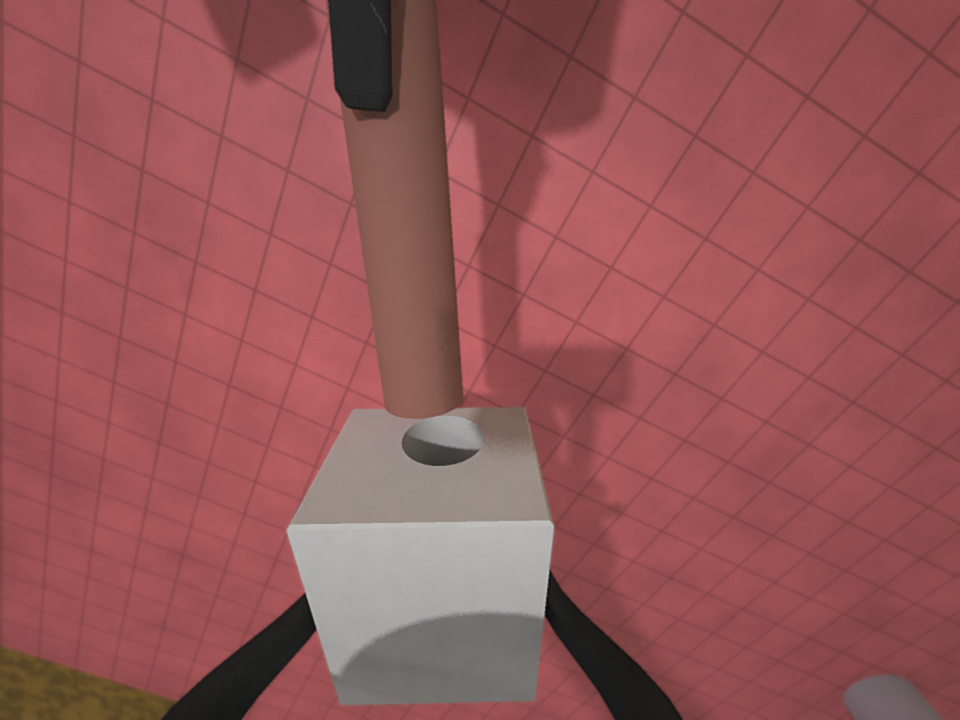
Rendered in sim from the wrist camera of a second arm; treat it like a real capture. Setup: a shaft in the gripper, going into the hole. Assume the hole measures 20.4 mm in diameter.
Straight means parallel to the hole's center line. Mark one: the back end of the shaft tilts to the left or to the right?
left
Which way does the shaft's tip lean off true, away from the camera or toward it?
Toward
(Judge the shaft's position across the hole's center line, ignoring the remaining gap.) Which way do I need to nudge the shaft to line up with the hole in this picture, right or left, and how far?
Right, 3.8 mm
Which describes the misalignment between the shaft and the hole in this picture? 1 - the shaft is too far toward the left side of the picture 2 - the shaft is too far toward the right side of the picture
1
